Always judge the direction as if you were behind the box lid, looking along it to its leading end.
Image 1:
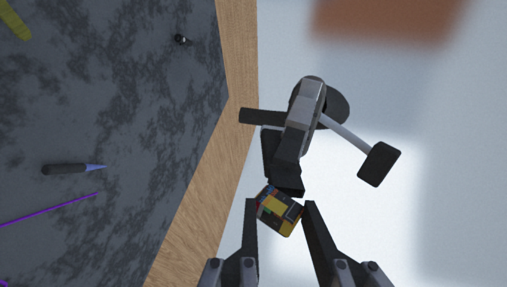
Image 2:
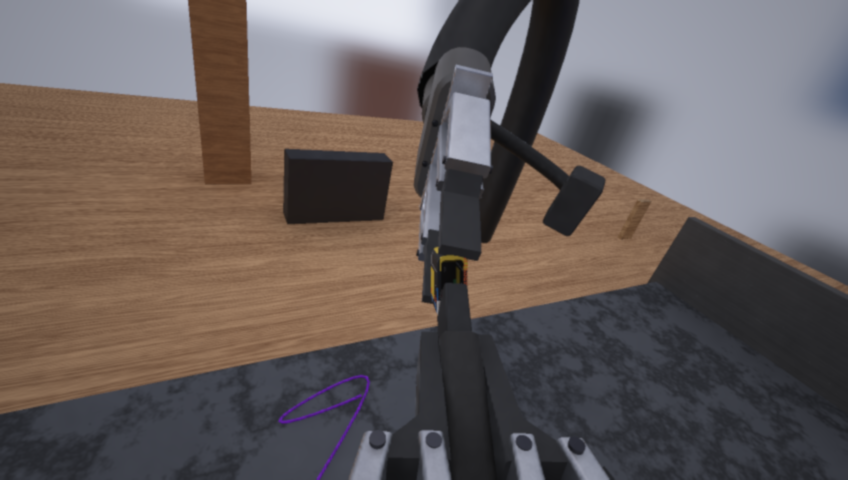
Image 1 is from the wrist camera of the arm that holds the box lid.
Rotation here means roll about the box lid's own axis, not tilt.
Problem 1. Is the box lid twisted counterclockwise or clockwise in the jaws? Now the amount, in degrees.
clockwise, 10°
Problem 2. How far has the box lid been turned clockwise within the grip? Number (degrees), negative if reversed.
10
